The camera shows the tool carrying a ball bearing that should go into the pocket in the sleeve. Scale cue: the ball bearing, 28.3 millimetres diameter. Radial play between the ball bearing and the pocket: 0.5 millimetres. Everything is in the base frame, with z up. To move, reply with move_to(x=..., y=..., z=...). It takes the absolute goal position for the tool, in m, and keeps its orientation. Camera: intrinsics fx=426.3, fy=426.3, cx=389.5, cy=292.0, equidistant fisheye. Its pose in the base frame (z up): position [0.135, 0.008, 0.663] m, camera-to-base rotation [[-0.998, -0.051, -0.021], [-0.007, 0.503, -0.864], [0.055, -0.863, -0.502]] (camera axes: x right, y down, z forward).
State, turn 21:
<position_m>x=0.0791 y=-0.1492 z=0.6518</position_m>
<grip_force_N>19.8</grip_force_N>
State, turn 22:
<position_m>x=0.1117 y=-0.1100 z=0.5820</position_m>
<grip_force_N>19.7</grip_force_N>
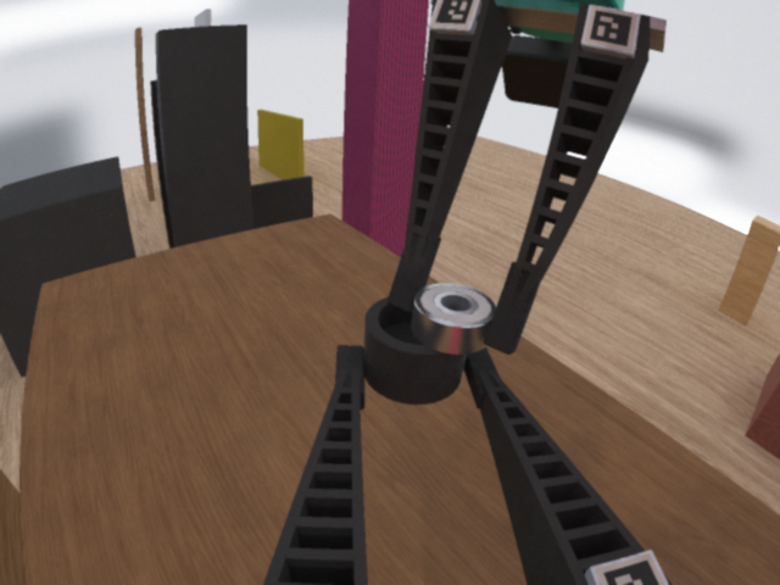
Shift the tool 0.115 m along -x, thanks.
move_to(x=-0.0033, y=-0.1100, z=0.5820)

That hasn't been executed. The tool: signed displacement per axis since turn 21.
x=0.0326 y=0.0392 z=-0.0698

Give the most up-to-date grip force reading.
19.7 N
